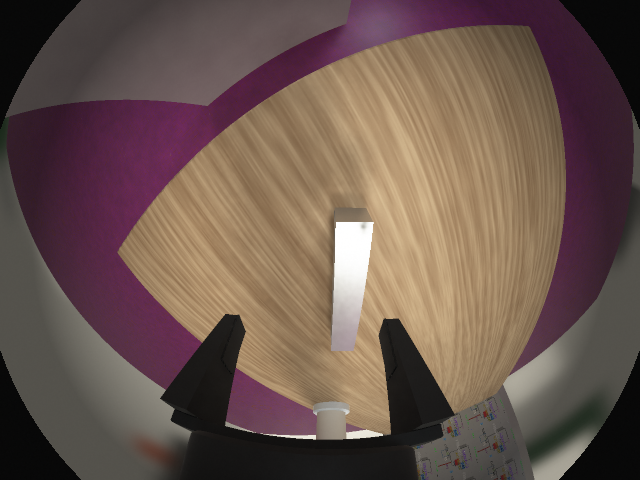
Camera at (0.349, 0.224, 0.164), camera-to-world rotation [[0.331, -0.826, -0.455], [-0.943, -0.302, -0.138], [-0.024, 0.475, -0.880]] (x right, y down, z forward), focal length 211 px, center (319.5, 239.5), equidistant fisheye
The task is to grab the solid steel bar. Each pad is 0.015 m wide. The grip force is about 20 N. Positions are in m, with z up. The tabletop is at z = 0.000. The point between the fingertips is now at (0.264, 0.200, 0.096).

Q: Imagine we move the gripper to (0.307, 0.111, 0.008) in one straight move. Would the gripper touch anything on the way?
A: Yes.
